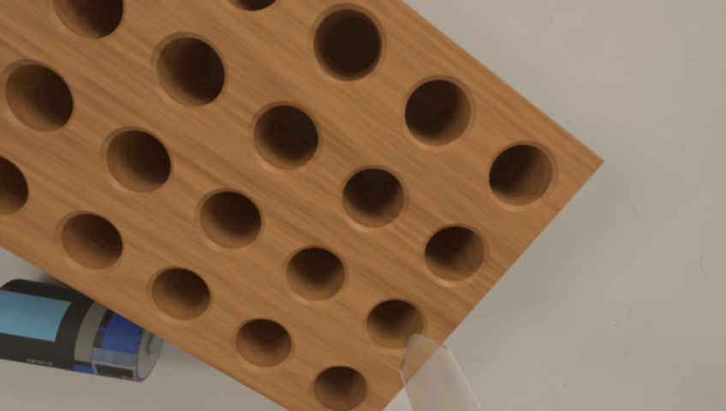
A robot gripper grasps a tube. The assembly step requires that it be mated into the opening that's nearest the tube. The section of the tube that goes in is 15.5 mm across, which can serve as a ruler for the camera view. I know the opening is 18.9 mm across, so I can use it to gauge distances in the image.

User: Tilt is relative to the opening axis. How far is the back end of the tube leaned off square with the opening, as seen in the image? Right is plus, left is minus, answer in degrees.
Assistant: 9°
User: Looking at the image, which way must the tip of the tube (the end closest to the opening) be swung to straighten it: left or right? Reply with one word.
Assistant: right
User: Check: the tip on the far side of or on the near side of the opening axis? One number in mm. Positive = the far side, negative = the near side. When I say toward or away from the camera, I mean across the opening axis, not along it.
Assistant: -2.7
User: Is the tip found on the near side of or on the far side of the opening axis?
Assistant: Near side
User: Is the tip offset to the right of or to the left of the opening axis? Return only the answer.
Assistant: Right
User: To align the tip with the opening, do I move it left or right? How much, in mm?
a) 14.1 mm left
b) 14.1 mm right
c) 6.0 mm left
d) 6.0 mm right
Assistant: c
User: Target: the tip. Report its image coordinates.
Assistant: [415, 339]
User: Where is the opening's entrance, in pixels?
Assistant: [394, 327]
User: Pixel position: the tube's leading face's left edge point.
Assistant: [409, 340]
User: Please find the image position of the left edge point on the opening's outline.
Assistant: [366, 330]
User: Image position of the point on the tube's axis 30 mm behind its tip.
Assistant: [444, 406]
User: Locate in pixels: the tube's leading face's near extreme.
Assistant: [414, 333]
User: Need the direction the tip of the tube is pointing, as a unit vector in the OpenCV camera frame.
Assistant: [-0.16, -0.30, 0.94]
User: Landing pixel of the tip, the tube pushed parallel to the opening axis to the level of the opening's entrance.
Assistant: [412, 318]
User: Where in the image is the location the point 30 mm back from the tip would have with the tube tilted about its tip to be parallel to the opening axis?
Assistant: [425, 408]
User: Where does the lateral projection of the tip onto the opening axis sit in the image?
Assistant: [396, 349]
